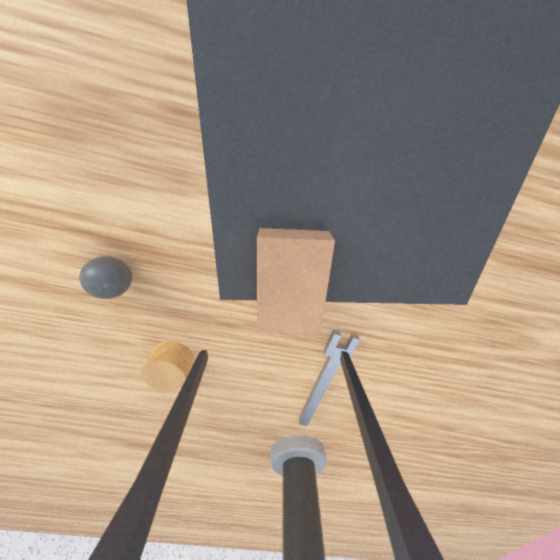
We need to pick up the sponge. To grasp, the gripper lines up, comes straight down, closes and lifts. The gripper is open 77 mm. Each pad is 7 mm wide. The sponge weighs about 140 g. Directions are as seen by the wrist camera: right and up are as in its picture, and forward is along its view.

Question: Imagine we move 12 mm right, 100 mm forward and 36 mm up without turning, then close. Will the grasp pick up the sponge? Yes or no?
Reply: Yes

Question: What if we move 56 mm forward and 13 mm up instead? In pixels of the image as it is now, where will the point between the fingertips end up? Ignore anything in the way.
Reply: (275, 316)

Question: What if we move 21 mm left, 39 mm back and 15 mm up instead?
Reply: (221, 347)
